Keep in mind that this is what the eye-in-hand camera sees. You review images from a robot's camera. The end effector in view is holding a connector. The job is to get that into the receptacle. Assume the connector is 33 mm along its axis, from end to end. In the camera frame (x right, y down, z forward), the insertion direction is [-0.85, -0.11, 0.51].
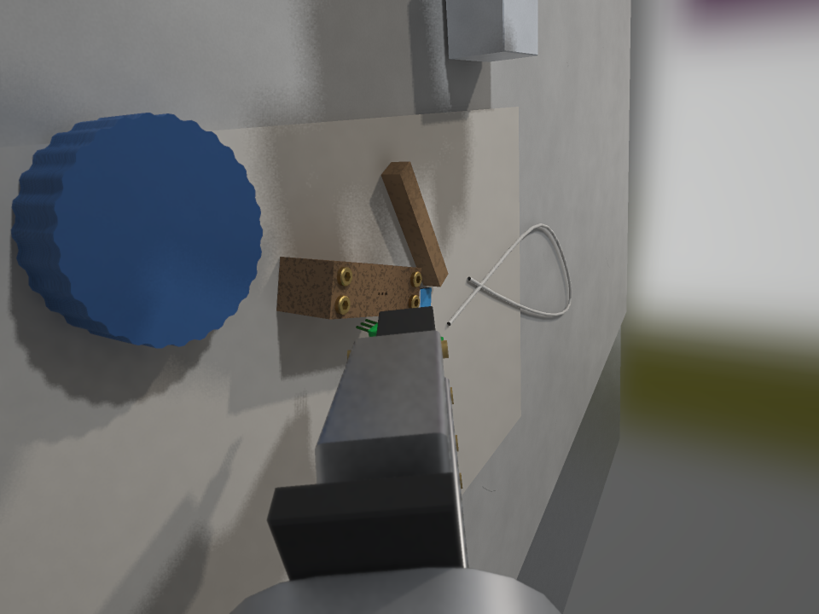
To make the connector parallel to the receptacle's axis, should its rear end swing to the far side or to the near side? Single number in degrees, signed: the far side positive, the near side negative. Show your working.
Tip at (361, 323)
10 mm back along its center line: (382, 330)
If it were straight, that would be at (384, 327)
The difference has a component of 1.0 px to the near side
At about 1.56 px/mm, that's 1.0 / 1.56 = 0.6 mm
Its rear end leans asin(0.6 / 10) = 3° that way, so its tip points to the far side
Answer: 3

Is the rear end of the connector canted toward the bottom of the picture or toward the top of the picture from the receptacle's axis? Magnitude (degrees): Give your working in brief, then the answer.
Tip at (361, 323)
10 mm back along its center line: (382, 330)
If it were straight, that would be at (384, 327)
The difference has a component of 3.5 px toward the bottom of the picture
At about 2.84 px/mm, that's 3.5 / 2.84 = 1.2 mm
Its rear end leans asin(1.2 / 10) = 7° that way, so its tip points toward the top of the picture
Answer: 7 degrees down

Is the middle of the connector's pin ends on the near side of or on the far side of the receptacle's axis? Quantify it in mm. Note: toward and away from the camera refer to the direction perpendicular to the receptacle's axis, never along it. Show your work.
Tip at (361, 323), receptacle at (382, 294)
Gap along the axis ≈ 6.5 mm
Pushed straight in, it lands at (346, 321)
Its miss has a component of 31.6 px to the near side
Scale that way ≈ 1.51 px/mm
Offset = 31.6 / 1.51 = 20.9 mm
Answer: 20.9 mm to the near side

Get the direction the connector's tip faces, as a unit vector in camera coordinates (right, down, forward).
[-0.79, -0.23, 0.57]

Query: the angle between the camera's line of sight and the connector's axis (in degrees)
51

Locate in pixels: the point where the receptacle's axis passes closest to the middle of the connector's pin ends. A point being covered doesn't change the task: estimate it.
(396, 295)
